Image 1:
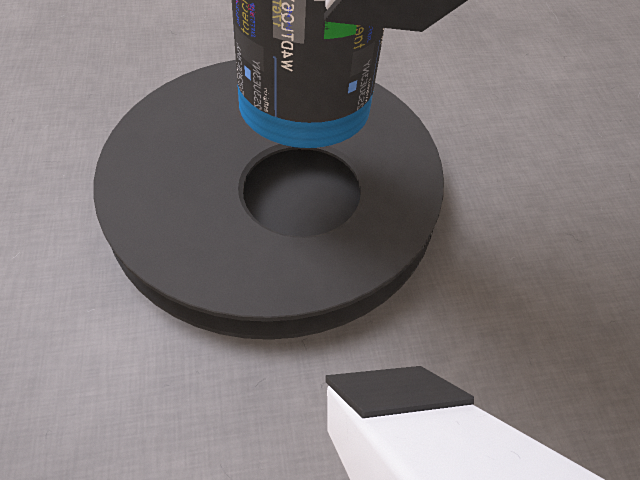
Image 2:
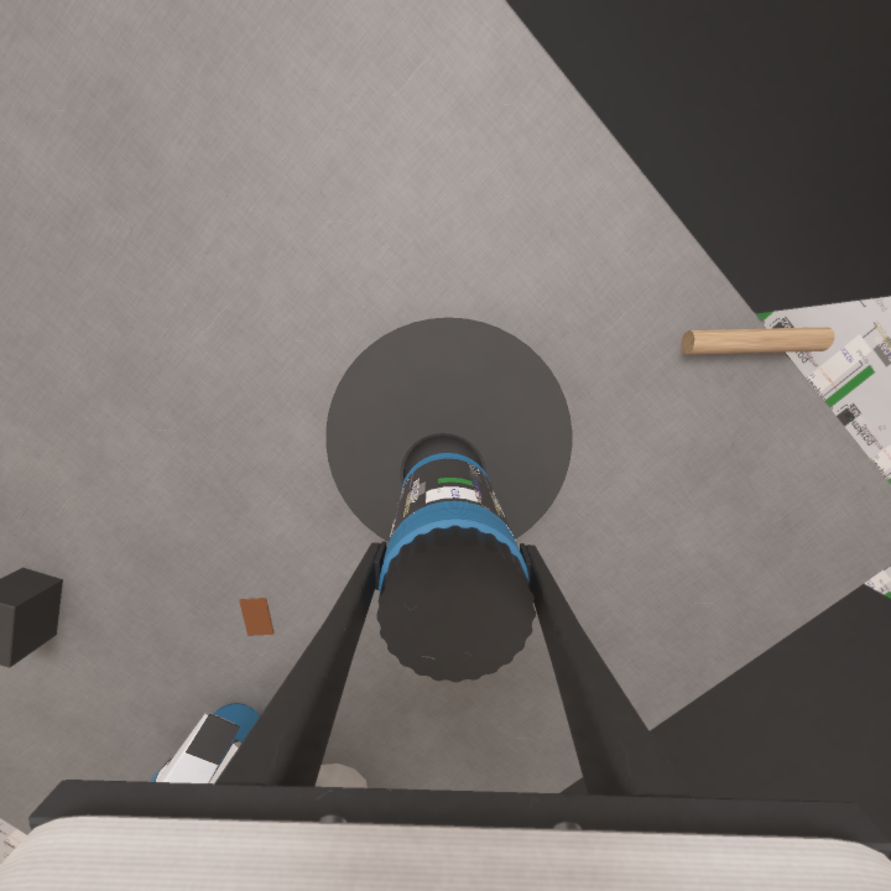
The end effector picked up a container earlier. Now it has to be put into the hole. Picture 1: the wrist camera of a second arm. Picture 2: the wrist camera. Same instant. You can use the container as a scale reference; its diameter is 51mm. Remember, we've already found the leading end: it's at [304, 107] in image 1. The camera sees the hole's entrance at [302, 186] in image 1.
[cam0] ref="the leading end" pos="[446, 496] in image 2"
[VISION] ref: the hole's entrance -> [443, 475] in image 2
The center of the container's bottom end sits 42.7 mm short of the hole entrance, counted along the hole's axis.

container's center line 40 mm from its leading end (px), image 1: [309, 9]
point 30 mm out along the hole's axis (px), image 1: [302, 137]
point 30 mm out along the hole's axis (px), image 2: [441, 491]
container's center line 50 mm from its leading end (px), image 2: [450, 537]
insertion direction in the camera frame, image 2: [0.02, -0.23, 0.97]
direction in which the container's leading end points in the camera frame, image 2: [-0.03, -0.23, 0.97]
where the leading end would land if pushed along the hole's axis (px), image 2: [448, 473]
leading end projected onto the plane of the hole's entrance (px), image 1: [303, 180]

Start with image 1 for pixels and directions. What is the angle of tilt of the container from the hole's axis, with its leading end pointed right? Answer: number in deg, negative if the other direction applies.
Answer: -2

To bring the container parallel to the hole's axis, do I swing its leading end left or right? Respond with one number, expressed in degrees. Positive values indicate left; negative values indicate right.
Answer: -2

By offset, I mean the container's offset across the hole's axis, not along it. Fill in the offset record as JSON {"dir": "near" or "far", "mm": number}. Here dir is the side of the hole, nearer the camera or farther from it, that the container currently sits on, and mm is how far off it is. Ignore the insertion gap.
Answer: {"dir": "far", "mm": 4}

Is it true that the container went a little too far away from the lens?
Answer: Yes

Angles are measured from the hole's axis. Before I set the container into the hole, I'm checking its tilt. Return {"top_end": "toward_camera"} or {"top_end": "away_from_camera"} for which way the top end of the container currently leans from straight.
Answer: {"top_end": "away_from_camera"}

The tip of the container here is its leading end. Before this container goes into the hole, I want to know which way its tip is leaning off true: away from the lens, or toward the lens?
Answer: Toward the lens
